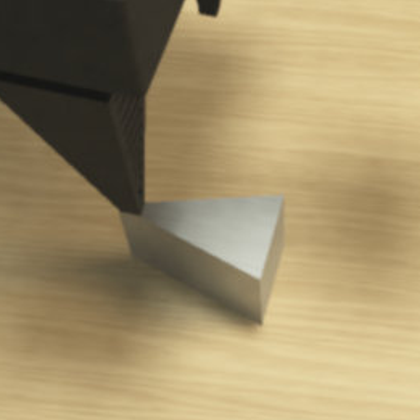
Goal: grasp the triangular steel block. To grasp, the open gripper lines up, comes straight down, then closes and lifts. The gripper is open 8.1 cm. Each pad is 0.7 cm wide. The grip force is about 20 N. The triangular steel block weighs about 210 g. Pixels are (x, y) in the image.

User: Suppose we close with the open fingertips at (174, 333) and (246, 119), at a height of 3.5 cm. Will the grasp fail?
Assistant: Yes.
